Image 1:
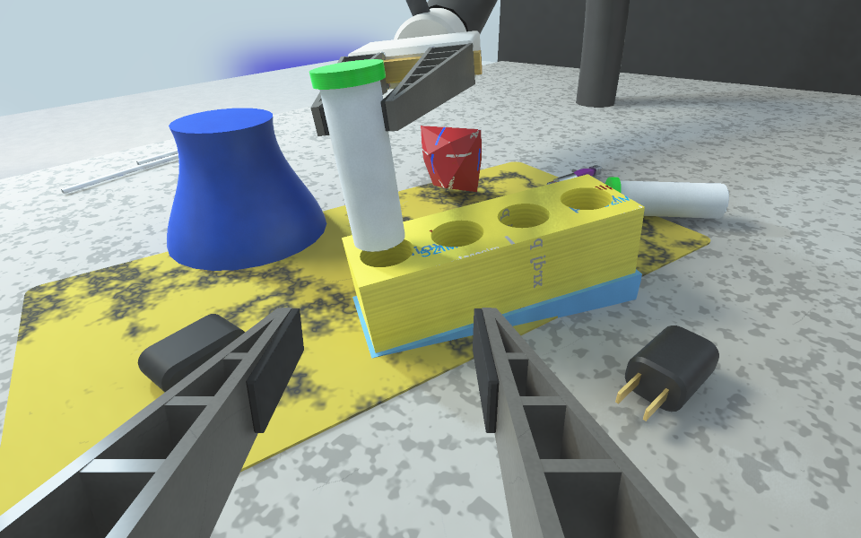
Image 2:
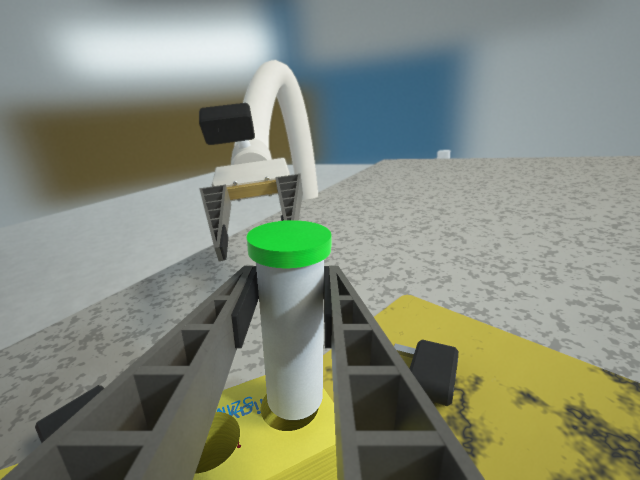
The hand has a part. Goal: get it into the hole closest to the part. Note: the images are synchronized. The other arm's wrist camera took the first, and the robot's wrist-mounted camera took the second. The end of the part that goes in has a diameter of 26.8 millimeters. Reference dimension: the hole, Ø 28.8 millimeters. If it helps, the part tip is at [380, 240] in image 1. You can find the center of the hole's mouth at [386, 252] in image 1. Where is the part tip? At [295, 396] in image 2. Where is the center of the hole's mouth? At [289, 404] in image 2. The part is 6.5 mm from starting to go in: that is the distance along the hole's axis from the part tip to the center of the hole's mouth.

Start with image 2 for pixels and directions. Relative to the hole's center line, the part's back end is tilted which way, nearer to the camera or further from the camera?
Nearer
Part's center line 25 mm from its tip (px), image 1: [371, 195]

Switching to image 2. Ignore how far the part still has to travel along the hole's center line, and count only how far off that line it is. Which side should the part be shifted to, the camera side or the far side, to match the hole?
The far side, 1.4 mm.
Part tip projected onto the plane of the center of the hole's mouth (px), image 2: [295, 406]

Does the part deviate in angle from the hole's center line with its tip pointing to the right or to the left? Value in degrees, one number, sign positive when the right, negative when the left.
0

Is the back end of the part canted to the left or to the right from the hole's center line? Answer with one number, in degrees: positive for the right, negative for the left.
0
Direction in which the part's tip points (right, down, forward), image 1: [0.12, 0.85, 0.51]
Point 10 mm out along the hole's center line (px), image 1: [383, 235]
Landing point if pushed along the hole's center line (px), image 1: [382, 251]
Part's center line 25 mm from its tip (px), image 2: [293, 356]
